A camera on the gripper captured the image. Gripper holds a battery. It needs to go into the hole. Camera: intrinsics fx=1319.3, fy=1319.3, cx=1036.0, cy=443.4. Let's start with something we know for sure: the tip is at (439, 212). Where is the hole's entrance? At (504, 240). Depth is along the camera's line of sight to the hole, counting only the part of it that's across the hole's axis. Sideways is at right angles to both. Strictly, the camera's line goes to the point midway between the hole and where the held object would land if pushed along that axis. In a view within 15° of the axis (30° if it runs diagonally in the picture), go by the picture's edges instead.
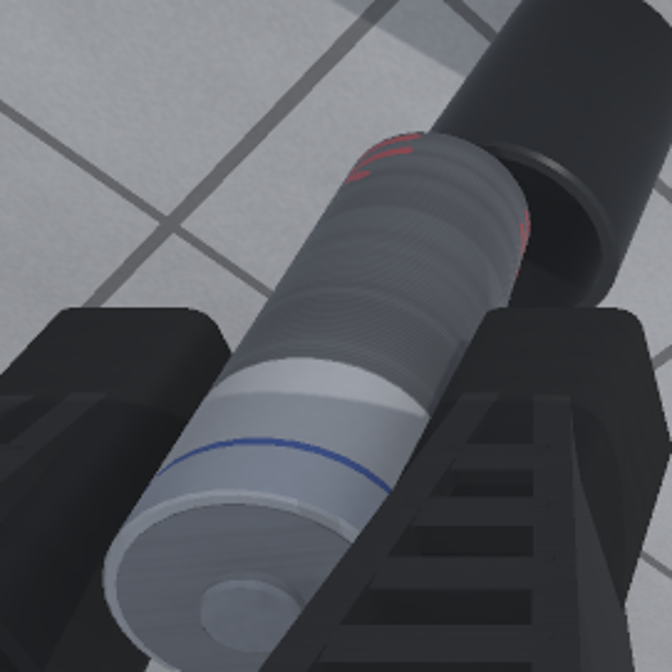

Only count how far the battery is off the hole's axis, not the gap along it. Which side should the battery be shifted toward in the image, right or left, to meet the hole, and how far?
Right, 5.5 mm
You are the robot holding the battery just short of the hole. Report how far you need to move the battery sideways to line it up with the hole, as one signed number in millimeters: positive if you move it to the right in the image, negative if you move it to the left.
+5.5 mm
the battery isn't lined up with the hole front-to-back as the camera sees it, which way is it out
forward, toward the camera
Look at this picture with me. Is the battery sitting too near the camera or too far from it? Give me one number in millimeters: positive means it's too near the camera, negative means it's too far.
+1.6 mm
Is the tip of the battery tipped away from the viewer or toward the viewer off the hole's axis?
Away
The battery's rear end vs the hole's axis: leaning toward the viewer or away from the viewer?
Toward
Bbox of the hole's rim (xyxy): [404, 155, 602, 317]
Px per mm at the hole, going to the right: 12.4
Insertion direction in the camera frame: [0.00, -0.66, 0.75]
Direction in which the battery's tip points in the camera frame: [-0.17, -0.56, 0.81]
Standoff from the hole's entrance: 2.8 mm
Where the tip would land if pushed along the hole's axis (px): (451, 194)
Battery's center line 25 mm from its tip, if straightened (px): (317, 404)
